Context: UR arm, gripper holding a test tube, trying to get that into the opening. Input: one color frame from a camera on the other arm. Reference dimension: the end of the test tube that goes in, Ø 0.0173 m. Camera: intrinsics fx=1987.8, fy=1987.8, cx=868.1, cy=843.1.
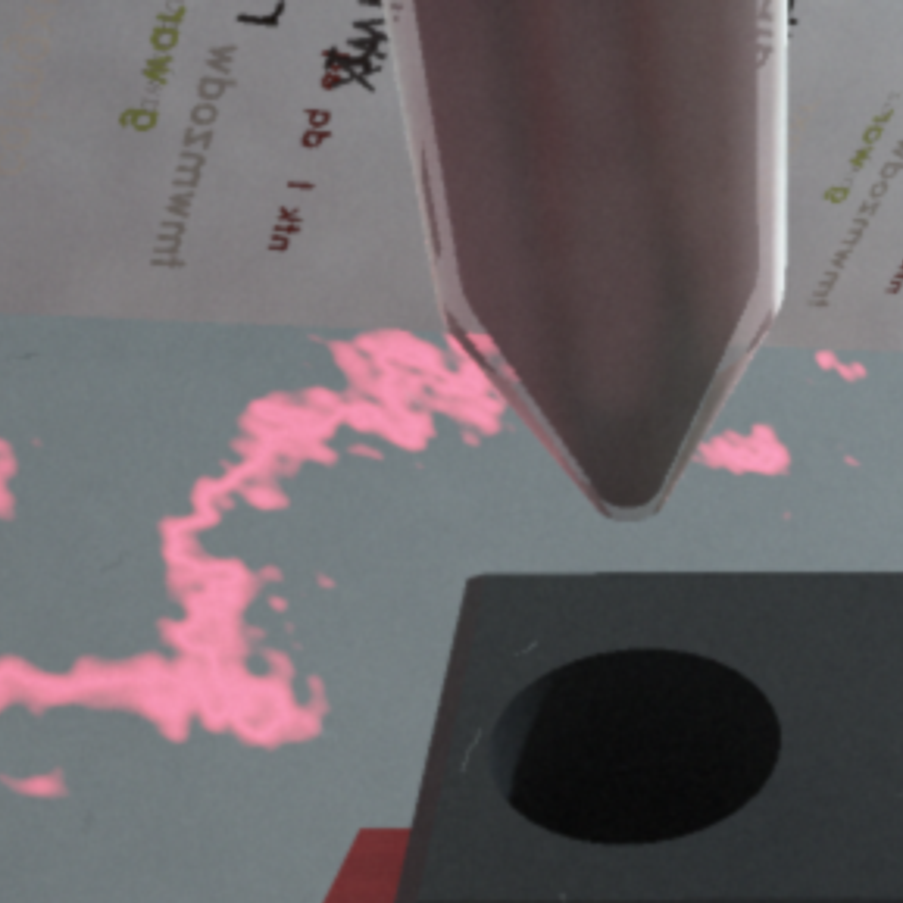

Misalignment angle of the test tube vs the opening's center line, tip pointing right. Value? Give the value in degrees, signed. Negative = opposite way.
-1
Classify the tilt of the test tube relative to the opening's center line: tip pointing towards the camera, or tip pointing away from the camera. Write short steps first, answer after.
Tip at [629, 493]
20 mm back along its center line: [604, 202]
If it were straight, that would be at [594, 154]
The difference has a component of 40.2 px towards the camera
At about 9.76 px/mm, that's 40.2 / 9.76 = 4.1 mm
Its back end leans asin(4.1 / 20) = 12° that way, so its tip points away from the camera
Answer: away
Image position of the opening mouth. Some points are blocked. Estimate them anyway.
[635, 741]
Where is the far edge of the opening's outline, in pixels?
[626, 649]
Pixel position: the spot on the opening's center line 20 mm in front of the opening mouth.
[604, 467]
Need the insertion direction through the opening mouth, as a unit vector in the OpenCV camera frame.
[0.00, 0.70, 0.71]
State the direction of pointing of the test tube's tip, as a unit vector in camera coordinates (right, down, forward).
[-0.04, 0.55, 0.84]
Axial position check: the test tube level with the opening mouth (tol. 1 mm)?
no
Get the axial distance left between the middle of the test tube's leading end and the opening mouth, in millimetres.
16.7
